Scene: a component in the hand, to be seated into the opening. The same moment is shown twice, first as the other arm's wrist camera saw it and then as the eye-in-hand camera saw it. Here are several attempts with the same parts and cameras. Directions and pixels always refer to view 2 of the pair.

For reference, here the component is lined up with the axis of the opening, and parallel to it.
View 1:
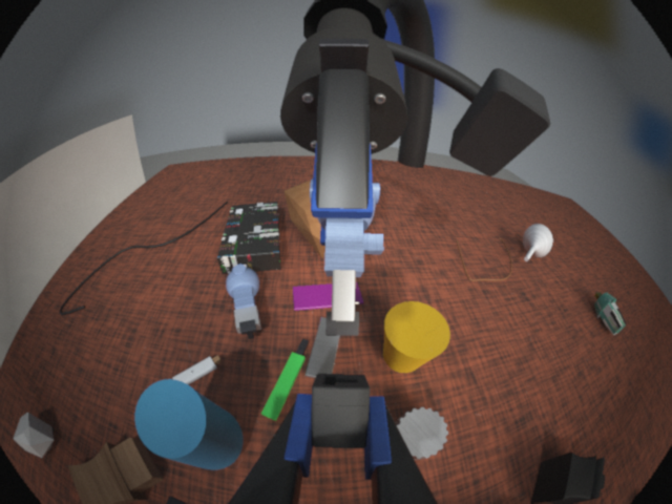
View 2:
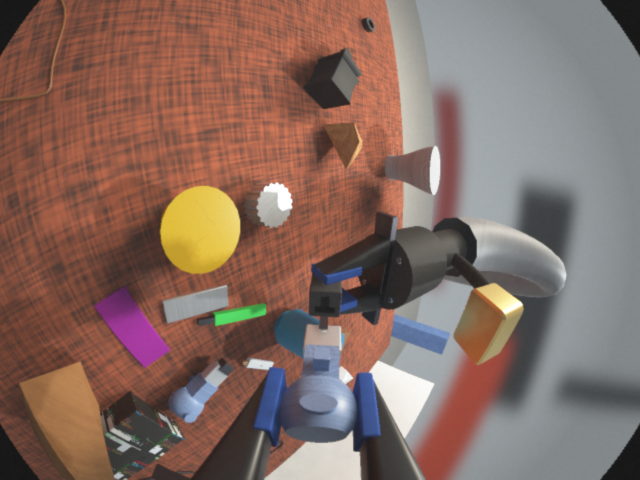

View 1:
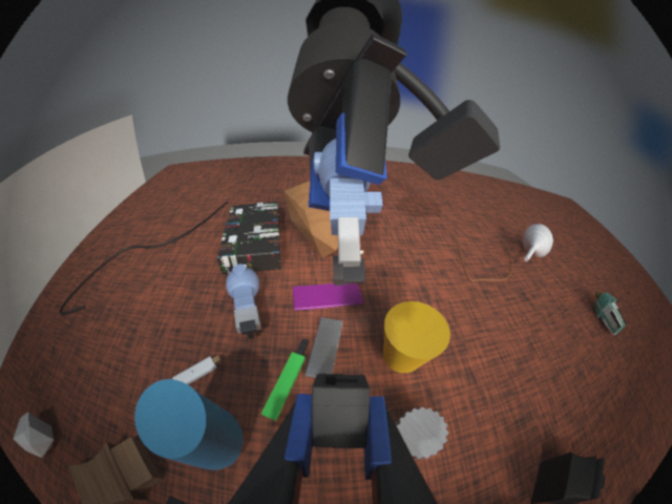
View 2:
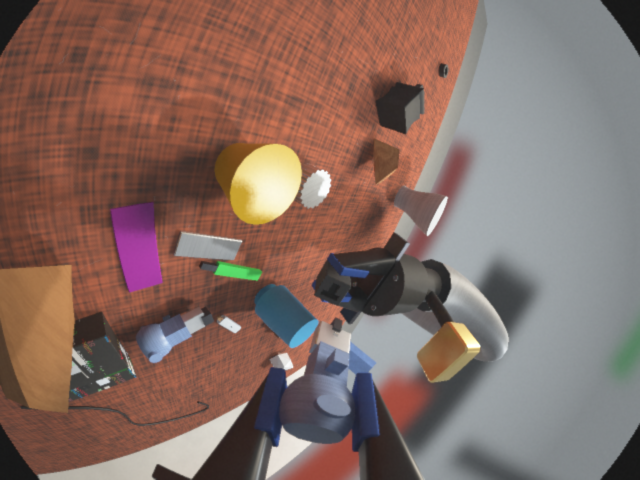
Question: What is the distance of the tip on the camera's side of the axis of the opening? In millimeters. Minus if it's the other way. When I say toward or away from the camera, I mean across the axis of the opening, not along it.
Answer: +2
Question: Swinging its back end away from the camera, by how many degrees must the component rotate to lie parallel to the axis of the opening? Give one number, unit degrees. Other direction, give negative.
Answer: +1
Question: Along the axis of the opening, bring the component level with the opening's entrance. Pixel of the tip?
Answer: (333, 289)
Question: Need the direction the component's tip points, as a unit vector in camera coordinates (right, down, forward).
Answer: [0.16, -0.34, 0.93]
